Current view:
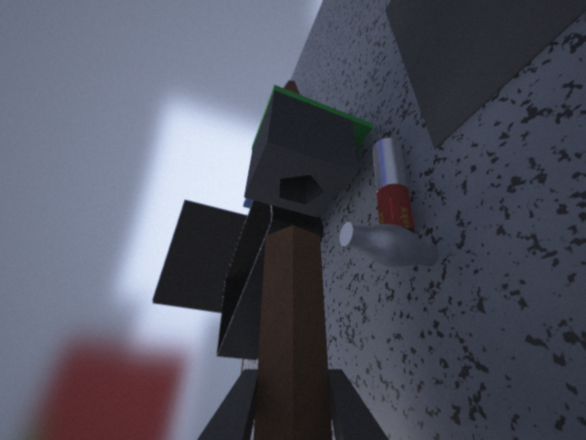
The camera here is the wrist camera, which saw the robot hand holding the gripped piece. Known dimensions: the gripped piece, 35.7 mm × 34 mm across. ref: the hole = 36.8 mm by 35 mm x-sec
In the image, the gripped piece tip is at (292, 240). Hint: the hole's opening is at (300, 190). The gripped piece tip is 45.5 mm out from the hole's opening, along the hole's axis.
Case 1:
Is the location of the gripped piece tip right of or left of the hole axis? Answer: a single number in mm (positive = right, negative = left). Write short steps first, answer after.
Tip at (292, 240), hole at (300, 190)
Gap along the axis ≈ 45.5 mm
Pushed straight in, it lands at (295, 187)
Its miss has a component of 4.5 px left
Scale that way ≈ 1.31 px/mm
Offset = 4.5 / 1.31 = 3.4 mm
Answer: -3.4
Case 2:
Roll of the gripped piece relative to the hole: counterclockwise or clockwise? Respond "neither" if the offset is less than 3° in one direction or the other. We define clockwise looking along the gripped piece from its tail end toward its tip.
Counterclockwise
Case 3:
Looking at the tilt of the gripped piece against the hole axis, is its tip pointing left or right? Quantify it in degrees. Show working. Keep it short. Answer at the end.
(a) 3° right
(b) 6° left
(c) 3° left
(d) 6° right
Tip at (292, 240)
50 mm back along its center line: (292, 316)
If it were straight, that would be at (289, 316)
The difference has a component of 4.0 px right
At about 1.74 px/mm, that's 4.0 / 1.74 = 2.3 mm
Its tail end leans asin(2.3 / 50) = 3° that way, so its tip points left
Answer: c
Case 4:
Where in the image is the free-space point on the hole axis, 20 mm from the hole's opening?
(299, 211)
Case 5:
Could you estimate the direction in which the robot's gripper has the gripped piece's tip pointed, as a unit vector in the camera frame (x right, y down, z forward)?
[0.00, -0.84, 0.55]
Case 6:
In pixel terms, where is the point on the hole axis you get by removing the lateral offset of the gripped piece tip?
(297, 242)
